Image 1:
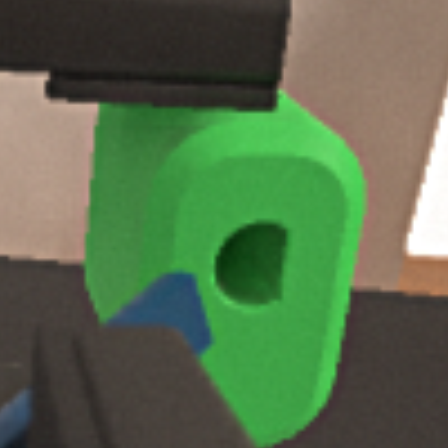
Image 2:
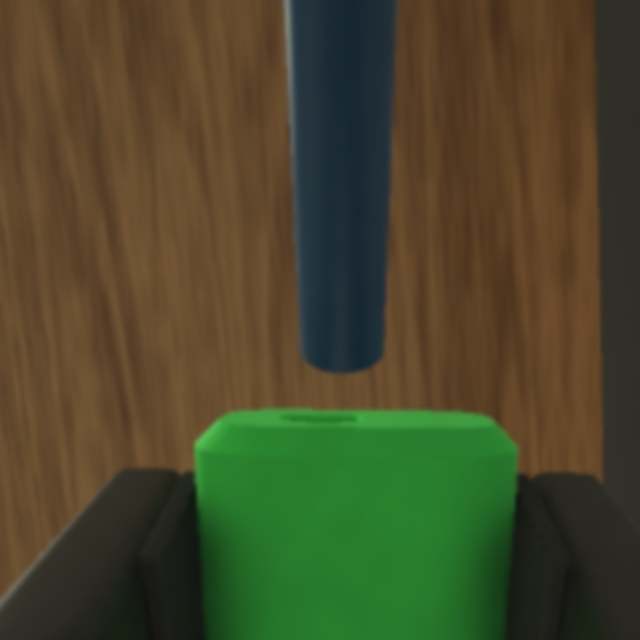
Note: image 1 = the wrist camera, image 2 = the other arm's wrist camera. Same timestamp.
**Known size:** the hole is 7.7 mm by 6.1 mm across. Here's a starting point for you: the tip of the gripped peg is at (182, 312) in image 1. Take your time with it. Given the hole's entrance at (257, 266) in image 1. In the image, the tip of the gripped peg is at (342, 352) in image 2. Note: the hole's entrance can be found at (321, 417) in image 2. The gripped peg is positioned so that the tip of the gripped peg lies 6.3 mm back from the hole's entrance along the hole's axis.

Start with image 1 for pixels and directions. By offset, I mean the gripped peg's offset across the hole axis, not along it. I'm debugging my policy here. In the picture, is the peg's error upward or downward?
Downward
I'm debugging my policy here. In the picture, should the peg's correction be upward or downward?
Upward
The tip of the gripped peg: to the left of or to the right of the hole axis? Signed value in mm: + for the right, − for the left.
-8
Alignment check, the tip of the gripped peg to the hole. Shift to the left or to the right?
Right
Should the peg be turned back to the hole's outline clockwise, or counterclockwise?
clockwise
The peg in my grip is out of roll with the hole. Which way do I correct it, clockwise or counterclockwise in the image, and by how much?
Clockwise, by 23.7°.
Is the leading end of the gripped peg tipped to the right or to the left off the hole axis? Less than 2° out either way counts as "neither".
Right
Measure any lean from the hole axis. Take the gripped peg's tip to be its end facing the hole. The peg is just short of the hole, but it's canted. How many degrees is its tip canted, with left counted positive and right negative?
-28.6°
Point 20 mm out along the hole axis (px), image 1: (320, 349)
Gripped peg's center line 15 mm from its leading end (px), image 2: (341, 169)
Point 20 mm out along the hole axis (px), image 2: (320, 191)
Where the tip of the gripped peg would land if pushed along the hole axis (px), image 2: (342, 427)
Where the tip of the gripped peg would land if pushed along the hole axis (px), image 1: (168, 288)
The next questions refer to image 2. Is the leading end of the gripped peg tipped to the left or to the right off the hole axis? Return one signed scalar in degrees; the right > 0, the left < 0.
0.7
